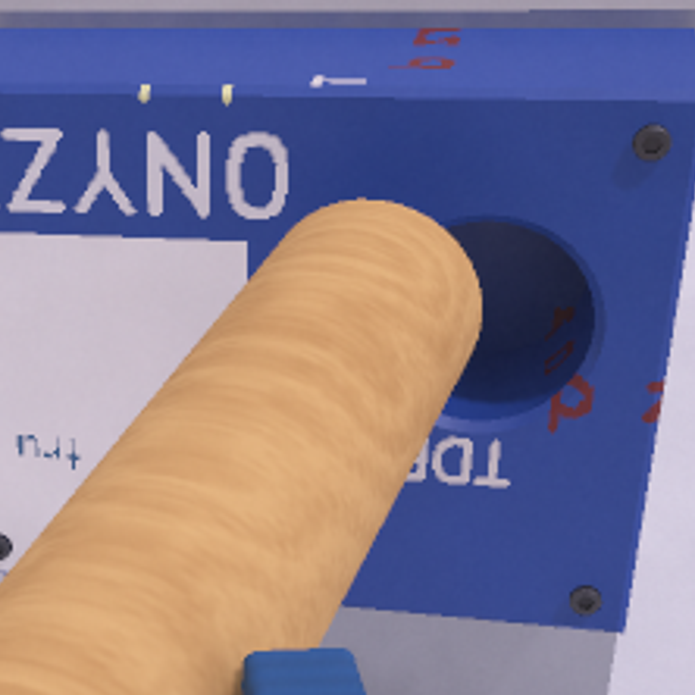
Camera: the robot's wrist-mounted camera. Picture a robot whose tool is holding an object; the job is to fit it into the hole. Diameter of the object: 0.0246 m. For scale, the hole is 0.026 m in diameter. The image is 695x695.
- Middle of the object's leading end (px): (370, 305)
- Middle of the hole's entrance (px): (480, 328)
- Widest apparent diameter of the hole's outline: 224 px
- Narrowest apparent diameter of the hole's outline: 199 px
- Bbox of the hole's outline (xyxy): [371, 225, 594, 424]
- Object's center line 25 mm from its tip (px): (303, 406)
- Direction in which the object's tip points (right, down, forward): [0.43, -0.53, 0.73]
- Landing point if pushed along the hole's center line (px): (383, 251)
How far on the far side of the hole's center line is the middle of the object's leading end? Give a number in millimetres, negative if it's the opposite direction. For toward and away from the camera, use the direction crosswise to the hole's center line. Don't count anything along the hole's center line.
-8
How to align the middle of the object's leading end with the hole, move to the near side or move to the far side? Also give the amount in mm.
8 mm to the far side
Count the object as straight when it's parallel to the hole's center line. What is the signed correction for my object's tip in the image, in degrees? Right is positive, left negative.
-10°
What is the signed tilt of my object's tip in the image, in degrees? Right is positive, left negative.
10°
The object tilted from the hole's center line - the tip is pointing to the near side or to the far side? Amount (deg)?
3° to the near side
